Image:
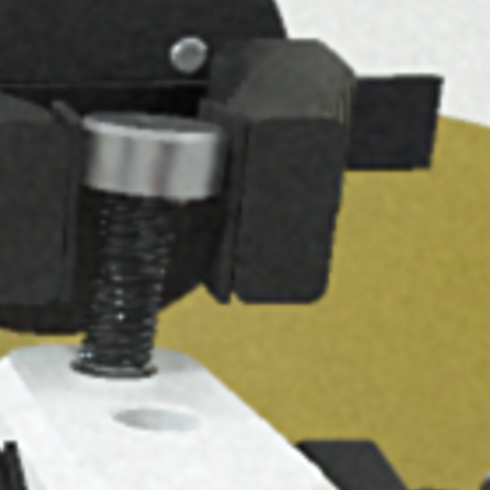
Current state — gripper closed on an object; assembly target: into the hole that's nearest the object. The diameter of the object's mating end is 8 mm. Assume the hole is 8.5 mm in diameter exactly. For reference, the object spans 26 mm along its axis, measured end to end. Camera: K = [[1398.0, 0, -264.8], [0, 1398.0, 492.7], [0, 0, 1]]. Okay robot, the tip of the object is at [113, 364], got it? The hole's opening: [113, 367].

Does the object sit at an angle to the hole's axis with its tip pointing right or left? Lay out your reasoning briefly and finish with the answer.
Tip at [113, 364]
20 mm back along its center line: [144, 180]
If it were straight, that would be at [132, 179]
The difference has a component of 12.4 px right
At about 9.92 px/mm, that's 12.4 / 9.92 = 1.2 mm
Its rear end leans asin(1.2 / 20) = 3° that way, so its tip points left
Final answer: Left
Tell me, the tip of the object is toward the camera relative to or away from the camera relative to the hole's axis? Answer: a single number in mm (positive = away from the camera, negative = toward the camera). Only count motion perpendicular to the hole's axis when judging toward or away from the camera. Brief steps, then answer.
Tip at [113, 364], hole at [113, 367]
Gap along the axis ≈ 0.4 mm
Pushed straight in, it lands at [113, 367]
Its miss has a component of 0.2 px toward the camera
Scale that way ≈ 2.45 px/mm
Offset = 0.2 / 2.45 = 0.1 mm
Final answer: -0.1
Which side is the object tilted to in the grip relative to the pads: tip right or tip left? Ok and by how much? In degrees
Left, 5°
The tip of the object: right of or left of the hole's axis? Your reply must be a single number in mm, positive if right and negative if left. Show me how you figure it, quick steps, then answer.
Tip at [113, 364], hole at [113, 367]
Gap along the axis ≈ 0.4 mm
Pushed straight in, it lands at [113, 367]
Its miss has a component of 0.2 px right
Scale that way ≈ 9.41 px/mm
Offset = 0.2 / 9.41 = 0.0 mm
Final answer: 0.0
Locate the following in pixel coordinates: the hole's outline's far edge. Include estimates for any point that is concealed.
[114, 357]
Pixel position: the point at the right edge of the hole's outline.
[153, 370]
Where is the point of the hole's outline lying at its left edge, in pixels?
[73, 364]
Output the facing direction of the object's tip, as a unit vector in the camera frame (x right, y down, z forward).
[-0.06, 0.92, 0.38]
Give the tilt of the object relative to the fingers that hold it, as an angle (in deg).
91°
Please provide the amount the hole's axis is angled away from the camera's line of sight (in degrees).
74°
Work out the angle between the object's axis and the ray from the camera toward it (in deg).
74°
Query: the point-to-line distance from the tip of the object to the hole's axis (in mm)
0.1 mm
